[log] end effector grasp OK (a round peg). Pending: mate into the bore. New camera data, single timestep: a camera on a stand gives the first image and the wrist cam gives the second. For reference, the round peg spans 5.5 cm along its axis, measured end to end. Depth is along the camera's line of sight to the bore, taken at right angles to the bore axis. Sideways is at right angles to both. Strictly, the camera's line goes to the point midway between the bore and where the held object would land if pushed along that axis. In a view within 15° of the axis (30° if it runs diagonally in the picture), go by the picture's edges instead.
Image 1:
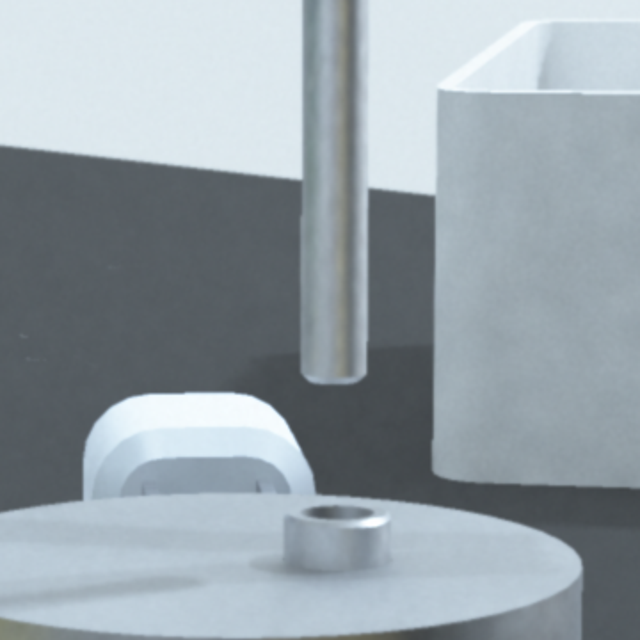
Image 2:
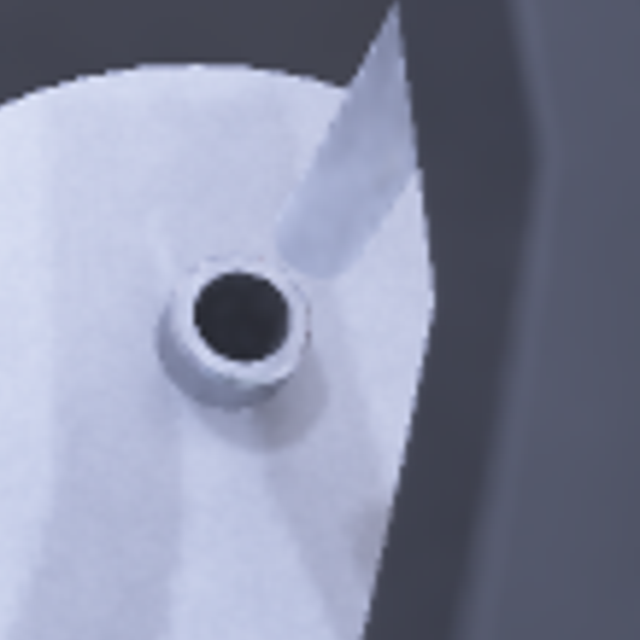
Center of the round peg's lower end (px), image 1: [333, 380]
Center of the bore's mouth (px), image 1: [337, 512]
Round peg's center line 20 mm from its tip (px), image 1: [334, 144]
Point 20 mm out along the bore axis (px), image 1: [338, 281]
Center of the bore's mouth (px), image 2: [242, 316]
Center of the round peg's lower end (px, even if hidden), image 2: [316, 241]
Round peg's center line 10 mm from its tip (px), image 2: [364, 161]
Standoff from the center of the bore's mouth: 12 mm
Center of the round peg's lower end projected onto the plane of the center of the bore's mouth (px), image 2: [265, 322]
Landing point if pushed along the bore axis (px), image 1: [333, 515]
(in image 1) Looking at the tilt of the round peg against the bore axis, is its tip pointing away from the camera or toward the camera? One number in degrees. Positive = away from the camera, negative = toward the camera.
0
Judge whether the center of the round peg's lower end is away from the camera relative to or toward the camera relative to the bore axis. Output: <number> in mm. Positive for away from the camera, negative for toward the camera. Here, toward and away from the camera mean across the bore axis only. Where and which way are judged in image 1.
-1
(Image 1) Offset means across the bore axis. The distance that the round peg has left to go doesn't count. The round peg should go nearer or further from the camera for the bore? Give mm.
Further, 1 mm.
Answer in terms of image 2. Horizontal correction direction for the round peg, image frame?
left
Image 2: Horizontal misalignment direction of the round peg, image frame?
right
